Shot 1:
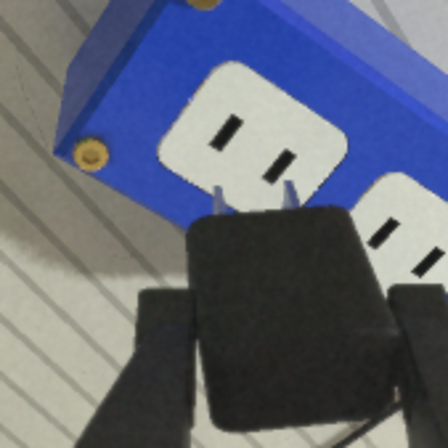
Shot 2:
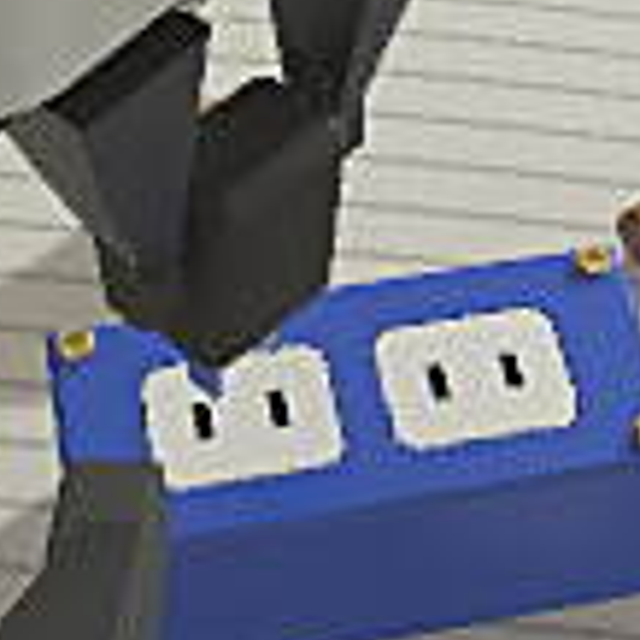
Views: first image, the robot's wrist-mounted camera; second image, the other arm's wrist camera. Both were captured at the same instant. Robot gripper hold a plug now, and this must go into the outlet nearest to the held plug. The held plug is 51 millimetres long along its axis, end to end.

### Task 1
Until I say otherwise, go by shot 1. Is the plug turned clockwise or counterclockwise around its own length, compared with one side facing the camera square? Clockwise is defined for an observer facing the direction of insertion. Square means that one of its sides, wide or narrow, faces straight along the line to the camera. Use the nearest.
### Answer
clockwise

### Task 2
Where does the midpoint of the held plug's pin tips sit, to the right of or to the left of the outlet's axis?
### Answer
left

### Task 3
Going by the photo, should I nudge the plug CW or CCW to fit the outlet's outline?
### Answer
Nudge it 37° CW.

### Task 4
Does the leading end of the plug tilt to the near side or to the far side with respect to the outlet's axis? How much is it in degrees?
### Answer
4° to the near side

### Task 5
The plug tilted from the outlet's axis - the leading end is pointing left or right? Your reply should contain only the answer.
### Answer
left

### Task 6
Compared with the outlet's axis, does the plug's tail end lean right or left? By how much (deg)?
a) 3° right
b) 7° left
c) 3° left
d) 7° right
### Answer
a

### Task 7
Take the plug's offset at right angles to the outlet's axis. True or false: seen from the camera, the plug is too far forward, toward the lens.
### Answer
False

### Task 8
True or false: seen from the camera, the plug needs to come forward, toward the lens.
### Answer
True

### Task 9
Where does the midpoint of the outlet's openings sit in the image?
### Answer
(253, 150)

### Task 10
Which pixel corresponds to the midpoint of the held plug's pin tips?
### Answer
(252, 196)

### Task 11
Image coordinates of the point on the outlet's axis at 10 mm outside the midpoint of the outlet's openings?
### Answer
(257, 175)

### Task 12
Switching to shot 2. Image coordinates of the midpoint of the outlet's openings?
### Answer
(240, 414)

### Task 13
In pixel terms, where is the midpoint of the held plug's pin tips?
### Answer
(233, 366)

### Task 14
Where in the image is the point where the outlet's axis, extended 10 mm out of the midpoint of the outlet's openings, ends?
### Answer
(236, 378)

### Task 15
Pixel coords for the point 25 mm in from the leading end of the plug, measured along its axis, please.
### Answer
(237, 261)

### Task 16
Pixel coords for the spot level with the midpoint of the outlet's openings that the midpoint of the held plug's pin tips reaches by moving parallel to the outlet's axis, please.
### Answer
(239, 424)

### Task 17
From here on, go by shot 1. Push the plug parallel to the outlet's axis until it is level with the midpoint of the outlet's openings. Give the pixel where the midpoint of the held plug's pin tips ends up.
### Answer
(245, 156)
